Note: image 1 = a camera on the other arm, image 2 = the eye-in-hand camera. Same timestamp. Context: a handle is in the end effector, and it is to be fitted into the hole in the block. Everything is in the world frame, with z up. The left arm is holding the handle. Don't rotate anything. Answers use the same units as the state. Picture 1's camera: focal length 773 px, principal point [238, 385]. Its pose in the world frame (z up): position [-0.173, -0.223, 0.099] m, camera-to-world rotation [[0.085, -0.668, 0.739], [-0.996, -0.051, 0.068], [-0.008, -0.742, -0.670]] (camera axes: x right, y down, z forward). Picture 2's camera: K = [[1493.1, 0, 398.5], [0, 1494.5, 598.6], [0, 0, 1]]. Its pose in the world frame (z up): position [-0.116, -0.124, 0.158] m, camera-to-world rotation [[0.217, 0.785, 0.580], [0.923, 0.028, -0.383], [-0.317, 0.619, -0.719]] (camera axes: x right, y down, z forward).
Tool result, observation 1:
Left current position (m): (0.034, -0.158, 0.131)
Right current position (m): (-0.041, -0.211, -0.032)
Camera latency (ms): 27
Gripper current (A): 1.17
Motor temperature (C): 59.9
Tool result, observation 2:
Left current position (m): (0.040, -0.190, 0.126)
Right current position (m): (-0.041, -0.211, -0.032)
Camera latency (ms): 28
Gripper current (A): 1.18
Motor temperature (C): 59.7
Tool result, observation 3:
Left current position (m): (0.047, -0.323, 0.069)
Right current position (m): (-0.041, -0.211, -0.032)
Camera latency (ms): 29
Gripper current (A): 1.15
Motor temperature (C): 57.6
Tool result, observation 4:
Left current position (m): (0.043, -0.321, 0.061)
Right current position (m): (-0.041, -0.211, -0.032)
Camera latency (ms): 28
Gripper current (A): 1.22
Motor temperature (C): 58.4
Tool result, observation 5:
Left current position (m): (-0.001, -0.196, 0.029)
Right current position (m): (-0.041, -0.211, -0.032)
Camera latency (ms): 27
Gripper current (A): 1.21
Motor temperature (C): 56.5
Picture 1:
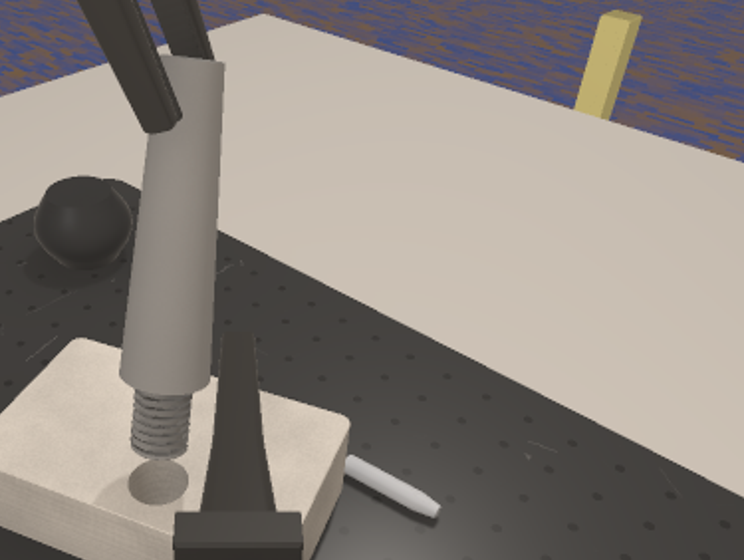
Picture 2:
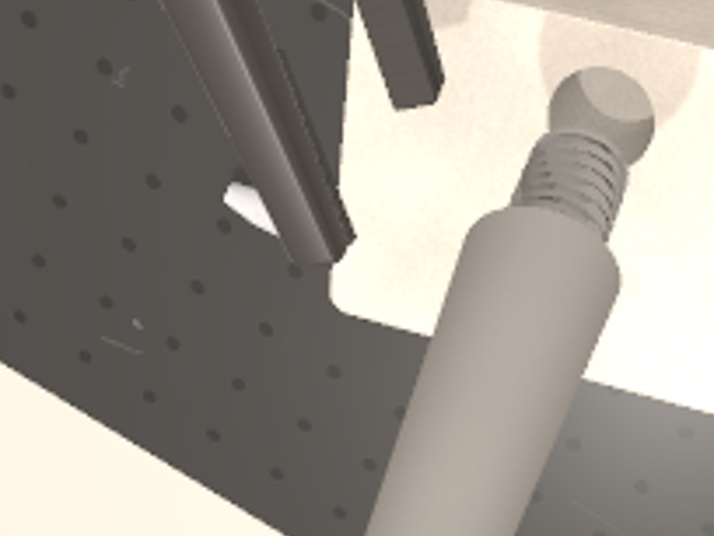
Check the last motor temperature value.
56.5 C
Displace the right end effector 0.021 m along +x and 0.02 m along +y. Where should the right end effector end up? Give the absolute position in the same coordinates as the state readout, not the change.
(-0.020, -0.191, -0.032)
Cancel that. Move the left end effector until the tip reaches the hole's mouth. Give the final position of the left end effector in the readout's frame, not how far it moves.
(-0.003, -0.195, 0.017)
